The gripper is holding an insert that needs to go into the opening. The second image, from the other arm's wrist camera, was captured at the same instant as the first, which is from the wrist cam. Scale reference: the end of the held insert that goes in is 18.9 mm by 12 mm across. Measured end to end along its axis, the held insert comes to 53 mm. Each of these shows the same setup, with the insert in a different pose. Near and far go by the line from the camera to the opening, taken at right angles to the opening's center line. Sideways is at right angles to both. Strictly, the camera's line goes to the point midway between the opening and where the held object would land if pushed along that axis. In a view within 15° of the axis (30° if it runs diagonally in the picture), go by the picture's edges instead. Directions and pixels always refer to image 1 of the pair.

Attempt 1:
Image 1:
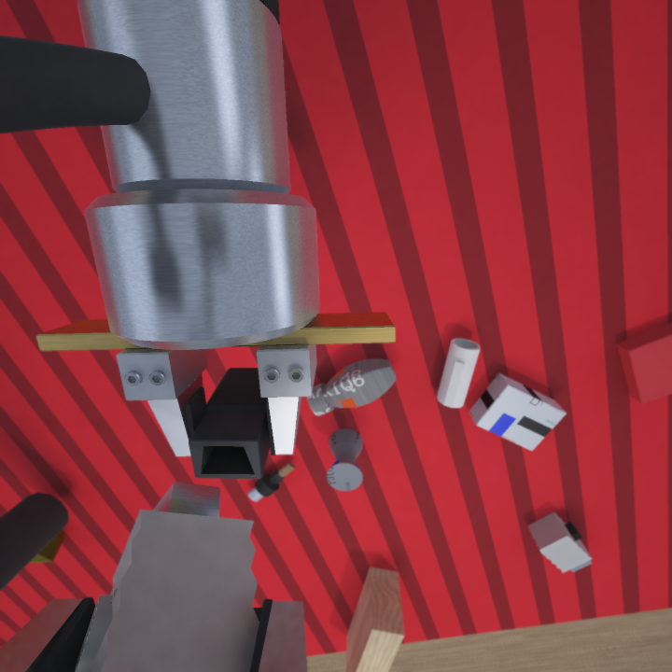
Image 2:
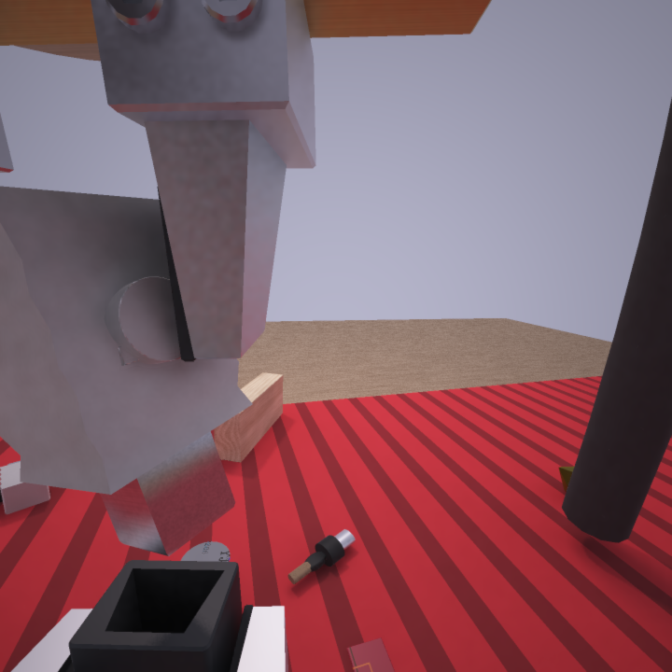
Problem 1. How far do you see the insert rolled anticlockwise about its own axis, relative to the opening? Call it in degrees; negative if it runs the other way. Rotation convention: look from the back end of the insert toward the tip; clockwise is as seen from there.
-27
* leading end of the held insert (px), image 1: (191, 498)
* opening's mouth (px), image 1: (225, 460)
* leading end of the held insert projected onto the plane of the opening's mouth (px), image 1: (211, 457)

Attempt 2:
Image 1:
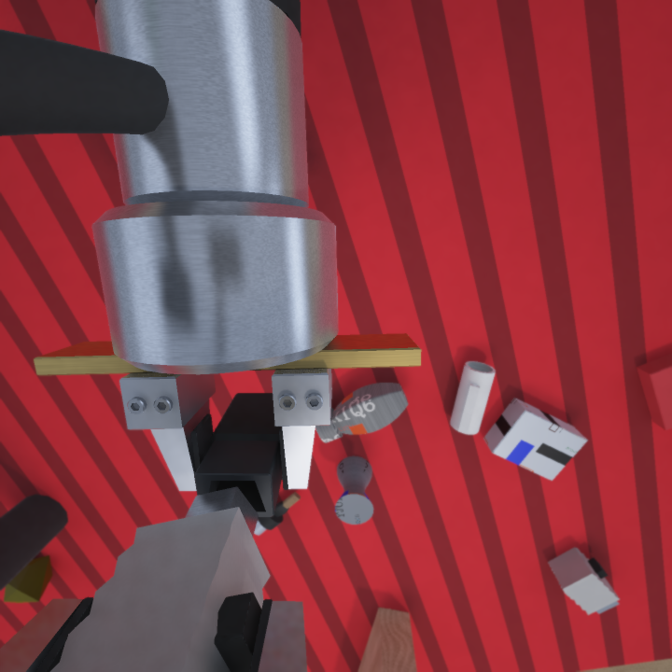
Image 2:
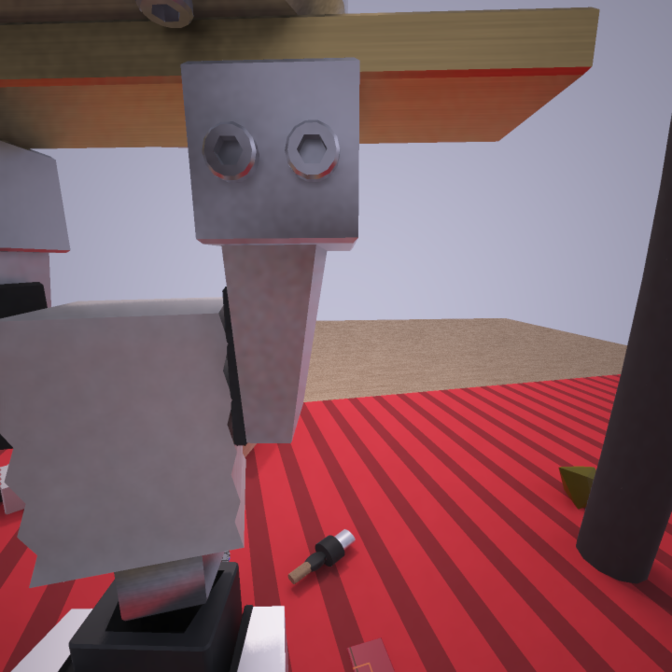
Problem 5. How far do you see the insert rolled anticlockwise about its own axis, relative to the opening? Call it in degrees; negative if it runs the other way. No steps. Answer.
15
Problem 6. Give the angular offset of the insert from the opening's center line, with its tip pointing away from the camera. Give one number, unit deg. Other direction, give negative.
0
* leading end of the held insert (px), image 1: (224, 505)
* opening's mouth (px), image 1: (234, 496)
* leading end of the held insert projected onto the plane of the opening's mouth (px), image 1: (227, 496)
